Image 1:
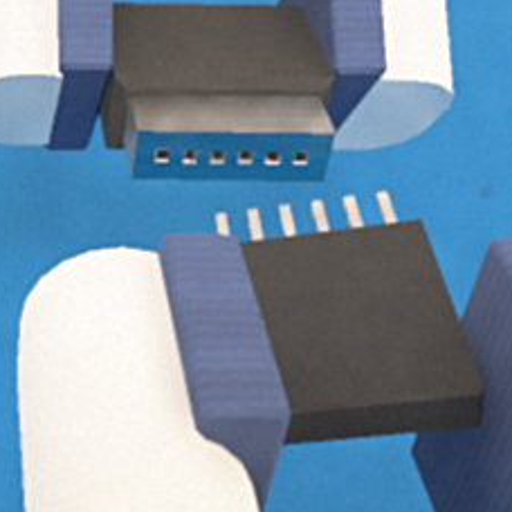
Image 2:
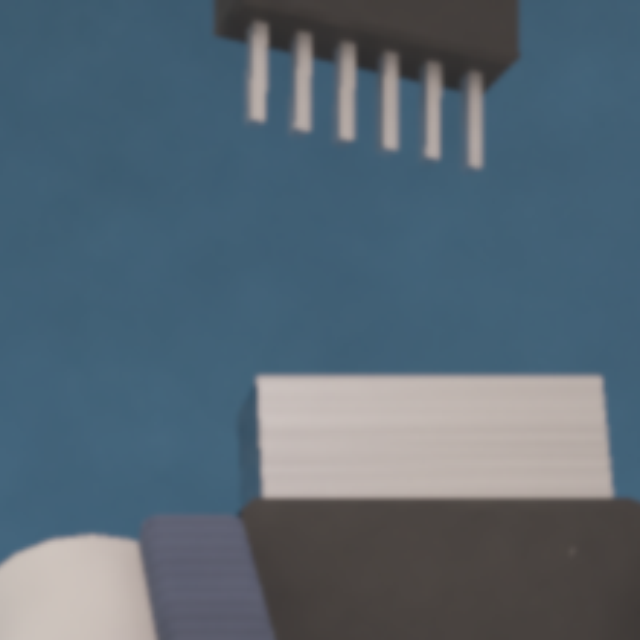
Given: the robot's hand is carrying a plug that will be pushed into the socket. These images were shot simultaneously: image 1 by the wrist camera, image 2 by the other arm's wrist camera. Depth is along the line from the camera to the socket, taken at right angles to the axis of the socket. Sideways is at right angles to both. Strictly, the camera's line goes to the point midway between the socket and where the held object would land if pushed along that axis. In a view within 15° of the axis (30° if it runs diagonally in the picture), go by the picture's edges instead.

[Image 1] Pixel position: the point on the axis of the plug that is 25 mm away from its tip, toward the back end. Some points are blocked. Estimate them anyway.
(353, 423)
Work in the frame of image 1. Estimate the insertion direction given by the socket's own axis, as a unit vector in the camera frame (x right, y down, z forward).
[-0.01, -0.67, 0.75]
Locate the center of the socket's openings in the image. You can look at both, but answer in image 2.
(413, 397)
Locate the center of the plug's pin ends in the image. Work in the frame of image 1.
(300, 207)
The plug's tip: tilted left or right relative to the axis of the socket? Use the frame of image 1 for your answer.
right
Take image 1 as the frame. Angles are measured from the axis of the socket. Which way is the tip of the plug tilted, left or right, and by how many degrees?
Right, 4 degrees
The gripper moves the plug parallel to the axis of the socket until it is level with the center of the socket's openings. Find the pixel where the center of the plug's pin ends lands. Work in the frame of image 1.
(269, 126)
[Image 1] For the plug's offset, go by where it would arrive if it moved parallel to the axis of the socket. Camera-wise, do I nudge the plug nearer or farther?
farther
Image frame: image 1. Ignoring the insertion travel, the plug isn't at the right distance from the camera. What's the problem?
It's too close to the camera.
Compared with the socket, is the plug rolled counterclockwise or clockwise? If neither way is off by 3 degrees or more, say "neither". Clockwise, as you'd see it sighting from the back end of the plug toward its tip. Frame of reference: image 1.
counterclockwise
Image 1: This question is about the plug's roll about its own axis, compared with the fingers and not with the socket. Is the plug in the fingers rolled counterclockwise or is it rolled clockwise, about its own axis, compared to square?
counterclockwise
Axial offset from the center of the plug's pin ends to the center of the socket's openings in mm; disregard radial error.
12.8 mm
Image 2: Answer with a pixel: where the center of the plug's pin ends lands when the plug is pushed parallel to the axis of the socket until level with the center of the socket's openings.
(379, 372)
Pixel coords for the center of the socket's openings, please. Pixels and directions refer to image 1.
(232, 156)
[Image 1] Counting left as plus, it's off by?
-3.9 mm
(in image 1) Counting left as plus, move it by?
3.9 mm
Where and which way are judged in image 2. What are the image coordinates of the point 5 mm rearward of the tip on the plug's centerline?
(366, 63)
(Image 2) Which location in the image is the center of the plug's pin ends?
(364, 147)
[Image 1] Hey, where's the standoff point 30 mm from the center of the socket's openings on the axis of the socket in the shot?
(304, 377)
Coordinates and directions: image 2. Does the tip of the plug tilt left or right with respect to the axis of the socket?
left
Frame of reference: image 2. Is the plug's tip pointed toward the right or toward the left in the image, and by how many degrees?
Toward the left, 4°
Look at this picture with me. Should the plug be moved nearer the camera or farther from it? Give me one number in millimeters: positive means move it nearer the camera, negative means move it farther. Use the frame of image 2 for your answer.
-3.9 mm
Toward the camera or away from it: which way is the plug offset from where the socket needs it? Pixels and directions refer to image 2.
Toward
